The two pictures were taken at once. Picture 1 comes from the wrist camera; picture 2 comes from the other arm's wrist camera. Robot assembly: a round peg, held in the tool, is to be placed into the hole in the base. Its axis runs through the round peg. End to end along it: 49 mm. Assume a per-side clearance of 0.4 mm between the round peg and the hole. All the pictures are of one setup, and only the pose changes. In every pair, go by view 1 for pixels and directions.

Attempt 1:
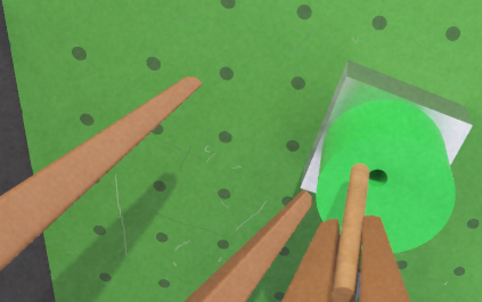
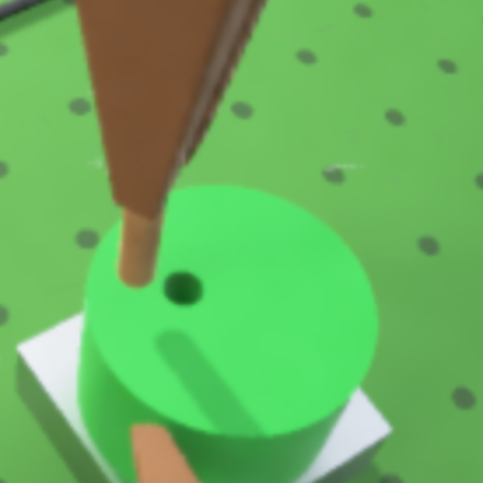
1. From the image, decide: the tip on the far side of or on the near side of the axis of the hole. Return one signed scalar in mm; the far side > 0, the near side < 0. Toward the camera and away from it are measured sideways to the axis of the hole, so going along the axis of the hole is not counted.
-5.1
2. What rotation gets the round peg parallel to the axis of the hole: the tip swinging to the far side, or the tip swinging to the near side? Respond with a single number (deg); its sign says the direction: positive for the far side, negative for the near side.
0
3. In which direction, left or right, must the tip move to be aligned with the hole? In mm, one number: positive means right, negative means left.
4.7
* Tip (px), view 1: [360, 171]

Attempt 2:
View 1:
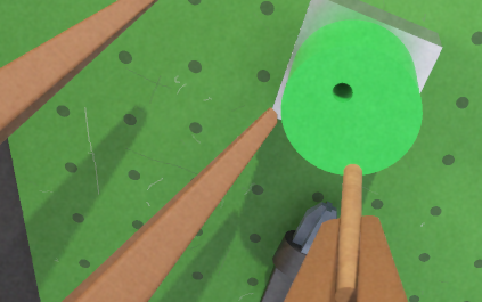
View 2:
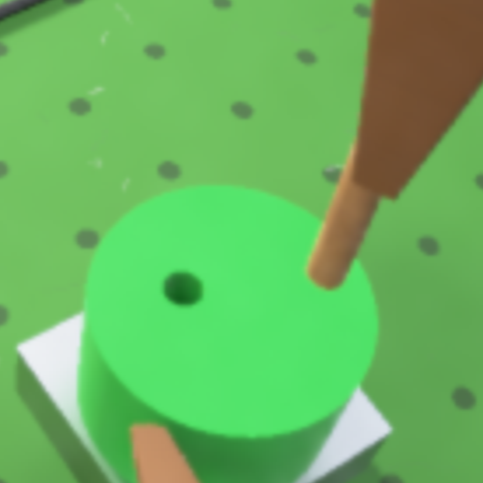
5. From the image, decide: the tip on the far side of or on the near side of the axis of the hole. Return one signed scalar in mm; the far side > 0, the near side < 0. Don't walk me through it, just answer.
16.2
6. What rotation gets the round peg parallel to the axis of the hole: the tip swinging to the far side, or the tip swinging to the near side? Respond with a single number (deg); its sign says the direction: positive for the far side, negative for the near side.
0
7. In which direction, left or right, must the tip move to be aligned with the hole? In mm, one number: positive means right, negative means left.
-4.2
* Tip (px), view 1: [352, 172]

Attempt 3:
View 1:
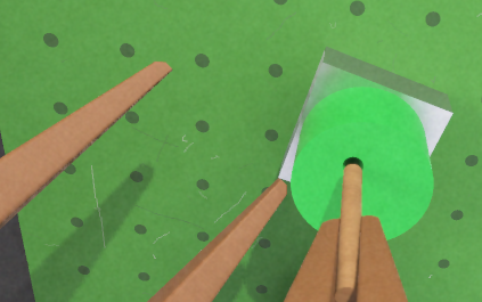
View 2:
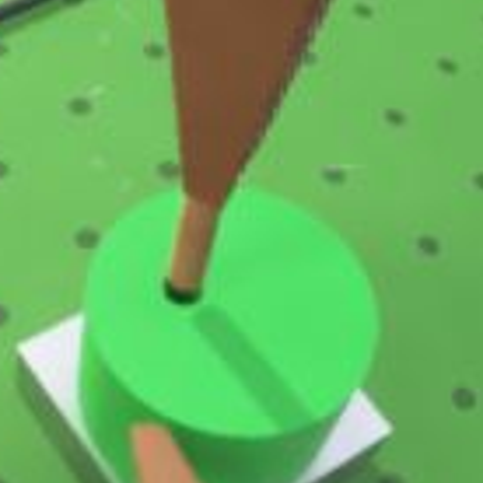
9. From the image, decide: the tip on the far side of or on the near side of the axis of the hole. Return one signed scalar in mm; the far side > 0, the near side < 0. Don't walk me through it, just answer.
0.0
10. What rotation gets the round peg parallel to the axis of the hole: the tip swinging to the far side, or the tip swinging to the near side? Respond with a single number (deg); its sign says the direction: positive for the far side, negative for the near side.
0
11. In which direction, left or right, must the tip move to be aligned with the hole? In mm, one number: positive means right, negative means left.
0.0
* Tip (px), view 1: [352, 172]

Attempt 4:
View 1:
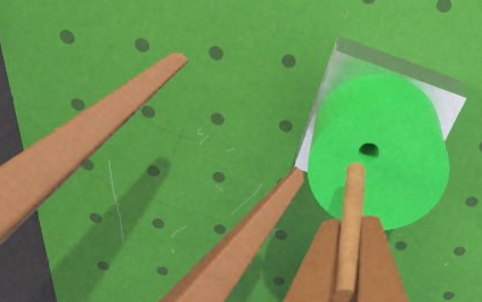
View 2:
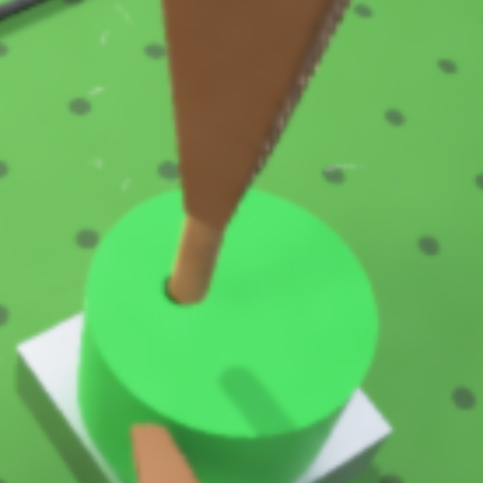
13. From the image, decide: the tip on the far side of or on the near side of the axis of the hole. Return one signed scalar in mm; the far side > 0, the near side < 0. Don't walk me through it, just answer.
2.3
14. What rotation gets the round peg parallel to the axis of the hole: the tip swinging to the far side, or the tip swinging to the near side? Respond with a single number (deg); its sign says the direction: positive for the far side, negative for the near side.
1
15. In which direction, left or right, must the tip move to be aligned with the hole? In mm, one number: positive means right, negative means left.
3.4
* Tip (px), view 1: [356, 170]

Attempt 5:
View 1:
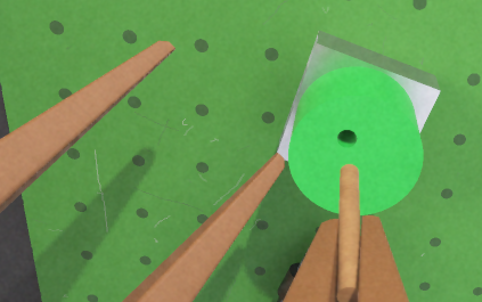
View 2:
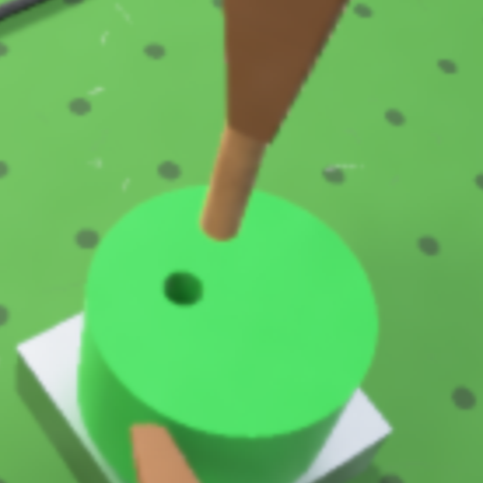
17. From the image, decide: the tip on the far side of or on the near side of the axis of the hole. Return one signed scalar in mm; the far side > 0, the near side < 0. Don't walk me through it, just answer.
2.5
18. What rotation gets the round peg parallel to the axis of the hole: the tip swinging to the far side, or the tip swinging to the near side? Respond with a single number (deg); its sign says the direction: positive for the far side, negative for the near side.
1
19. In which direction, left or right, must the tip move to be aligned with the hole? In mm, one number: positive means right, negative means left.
-0.8
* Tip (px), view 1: [349, 172]
